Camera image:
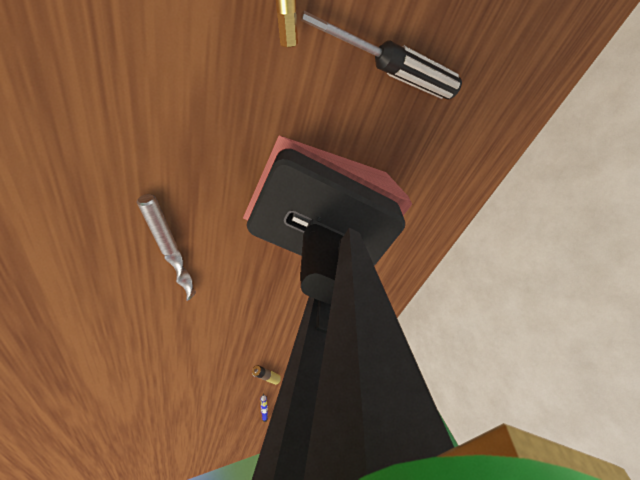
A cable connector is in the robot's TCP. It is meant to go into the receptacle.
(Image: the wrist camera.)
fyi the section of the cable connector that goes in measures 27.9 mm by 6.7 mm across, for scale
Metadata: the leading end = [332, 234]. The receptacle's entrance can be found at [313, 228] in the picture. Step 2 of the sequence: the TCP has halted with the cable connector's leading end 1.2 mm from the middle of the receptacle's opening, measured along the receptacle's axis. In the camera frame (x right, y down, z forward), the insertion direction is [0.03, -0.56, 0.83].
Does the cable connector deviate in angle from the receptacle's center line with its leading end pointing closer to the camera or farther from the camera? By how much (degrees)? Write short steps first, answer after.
Leading end at [332, 234]
30 mm back along its center line: [335, 270]
If it were straight, that would be at [333, 273]
The difference has a component of 3.6 px closer to the camera
At about 1.82 px/mm, that's 3.6 / 1.82 = 2.0 mm
Its rear end leans asin(2.0 / 30) = 4° that way, so its leading end points farther from the camera
Answer: Farther, 4°

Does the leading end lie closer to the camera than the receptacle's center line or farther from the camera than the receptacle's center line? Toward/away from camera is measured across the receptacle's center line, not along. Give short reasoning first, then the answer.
Leading end at [332, 234], receptacle at [313, 228]
Gap along the axis ≈ 1.2 mm
Pushed straight in, it lands at [332, 233]
Its miss has a component of 4.3 px farther from the camera
Scale that way ≈ 1.66 px/mm
Offset = 4.3 / 1.66 = 2.6 mm
Answer: Farther

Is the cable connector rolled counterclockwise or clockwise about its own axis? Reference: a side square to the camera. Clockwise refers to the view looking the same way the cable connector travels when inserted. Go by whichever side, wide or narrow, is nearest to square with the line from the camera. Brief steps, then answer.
Across its leading end, its midline runs from [308, 223] to [356, 245]
Square to the camera, that would run from [305, 237] to [360, 232]
So it's rolled about 33° clockwise
Answer: Clockwise

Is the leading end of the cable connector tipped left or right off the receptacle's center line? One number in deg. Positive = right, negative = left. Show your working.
Leading end at [332, 234]
30 mm back along its center line: [335, 270]
If it were straight, that would be at [333, 273]
The difference has a component of 2.4 px right
At about 2.37 px/mm, that's 2.4 / 2.37 = 1.0 mm
Its rear end leans asin(1.0 / 30) = 2° that way, so its leading end points left
Answer: -2
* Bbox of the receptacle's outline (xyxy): [285, 213, 339, 243]
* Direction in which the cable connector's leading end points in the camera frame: [-0.01, -0.51, 0.86]
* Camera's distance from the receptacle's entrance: 15.5 cm
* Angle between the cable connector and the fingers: 6°
